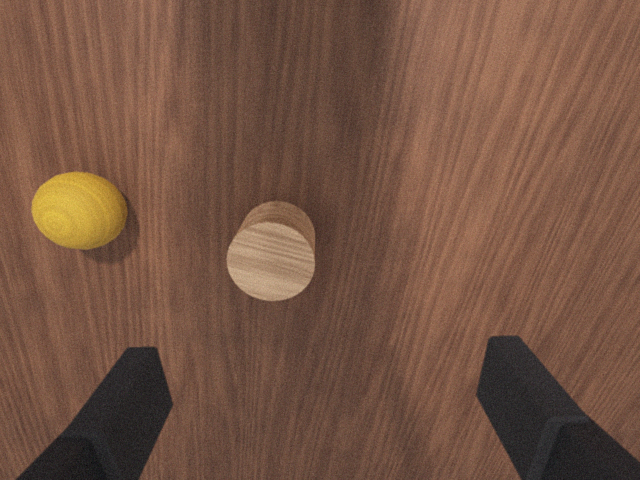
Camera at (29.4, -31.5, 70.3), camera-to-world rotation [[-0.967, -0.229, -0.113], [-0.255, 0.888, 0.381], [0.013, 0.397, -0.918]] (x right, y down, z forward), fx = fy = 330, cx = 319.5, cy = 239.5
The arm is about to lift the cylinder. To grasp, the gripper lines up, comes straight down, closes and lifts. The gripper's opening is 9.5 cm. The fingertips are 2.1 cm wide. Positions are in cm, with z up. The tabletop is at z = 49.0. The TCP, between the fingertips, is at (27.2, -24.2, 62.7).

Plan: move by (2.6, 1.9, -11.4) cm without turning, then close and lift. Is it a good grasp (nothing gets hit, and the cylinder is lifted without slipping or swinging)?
Yes

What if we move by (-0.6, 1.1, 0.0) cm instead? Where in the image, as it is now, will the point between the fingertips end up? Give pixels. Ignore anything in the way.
(334, 402)

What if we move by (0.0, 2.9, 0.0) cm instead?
(301, 435)

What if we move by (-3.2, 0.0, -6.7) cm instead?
(381, 281)

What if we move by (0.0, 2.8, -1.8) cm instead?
(303, 390)
